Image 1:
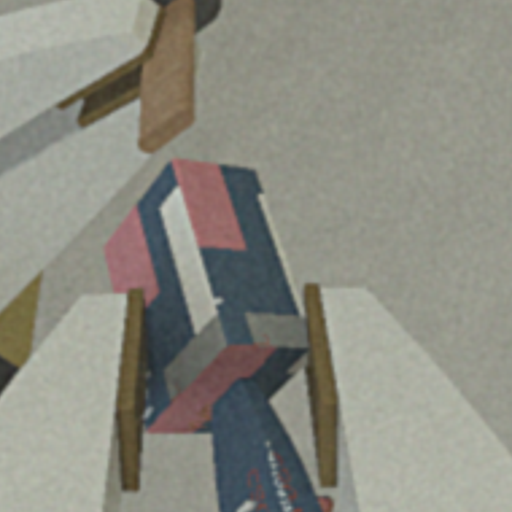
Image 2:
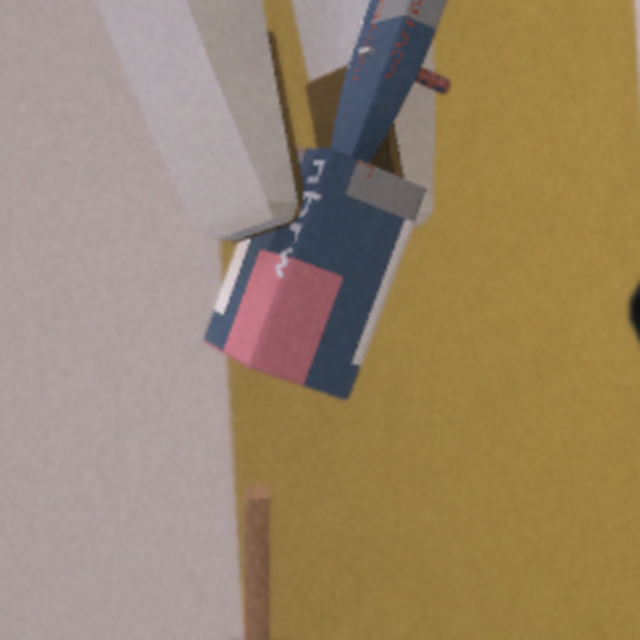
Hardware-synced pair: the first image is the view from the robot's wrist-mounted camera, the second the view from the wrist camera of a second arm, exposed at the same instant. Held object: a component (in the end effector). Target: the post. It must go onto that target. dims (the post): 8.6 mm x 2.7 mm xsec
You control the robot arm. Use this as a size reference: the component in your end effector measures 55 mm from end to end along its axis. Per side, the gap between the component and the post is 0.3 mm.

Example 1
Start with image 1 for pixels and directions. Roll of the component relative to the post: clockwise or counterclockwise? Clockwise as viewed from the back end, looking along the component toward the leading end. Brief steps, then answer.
Across its leading end, its midline runs from (134, 203) to (220, 212)
Matched to the post, that would run from (144, 193) to (209, 222)
So it's rolled about 19° counterclockwise
=> counterclockwise
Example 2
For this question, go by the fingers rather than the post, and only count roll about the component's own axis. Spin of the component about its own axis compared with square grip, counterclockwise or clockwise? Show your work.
Across its leading end, its midline runs from (134, 203) to (220, 212)
Square in the fingers, that would run from (128, 220) to (226, 196)
So it's rolled about 32° clockwise
=> clockwise
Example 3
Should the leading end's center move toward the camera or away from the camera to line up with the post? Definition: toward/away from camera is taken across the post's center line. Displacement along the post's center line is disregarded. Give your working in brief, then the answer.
Image 1: leading end at (178, 208), post at (166, 132)
Image 2: leading end at (271, 370), post at (256, 491)
Let g be the gap along the axis, d the offset away from image 1's camera, and s the offset to the right in image 1
s ≈ 1.6 mm
In image 1 it looks 8.5 mm out along the axis: 0.62 g + 0.78 d - 0.01 s = 8.5
In image 2 it looks 12.7 mm out along the axis: 0.98 g - 0.13 d + 0.14 s = 12.7
Solving: g = 12.8 mm, d = 0.7 mm
=> toward
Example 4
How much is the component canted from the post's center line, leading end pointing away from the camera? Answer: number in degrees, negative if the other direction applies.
-14
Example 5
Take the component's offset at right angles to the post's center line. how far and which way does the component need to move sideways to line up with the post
1.6 mm left
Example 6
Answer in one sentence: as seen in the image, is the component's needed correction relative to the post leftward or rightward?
Its needed correction is leftward.
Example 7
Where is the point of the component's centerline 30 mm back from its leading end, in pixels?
(252, 462)
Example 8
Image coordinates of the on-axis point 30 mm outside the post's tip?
(160, 319)
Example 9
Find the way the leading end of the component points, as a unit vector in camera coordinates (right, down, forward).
[-0.25, -0.70, 0.66]
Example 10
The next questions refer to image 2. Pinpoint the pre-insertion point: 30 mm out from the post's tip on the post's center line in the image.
(255, 205)
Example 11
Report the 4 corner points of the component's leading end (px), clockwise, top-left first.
(200, 341), (291, 372), (350, 402), (248, 368)
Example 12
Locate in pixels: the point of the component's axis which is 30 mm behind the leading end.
(370, 100)
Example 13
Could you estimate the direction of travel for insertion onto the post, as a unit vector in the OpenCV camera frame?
[0.00, 1.00, 0.08]
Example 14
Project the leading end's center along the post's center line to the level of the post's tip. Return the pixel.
(272, 489)
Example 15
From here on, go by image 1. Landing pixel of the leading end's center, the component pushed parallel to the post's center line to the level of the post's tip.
(179, 137)
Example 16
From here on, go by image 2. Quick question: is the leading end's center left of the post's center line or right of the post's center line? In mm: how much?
right, 1.6 mm
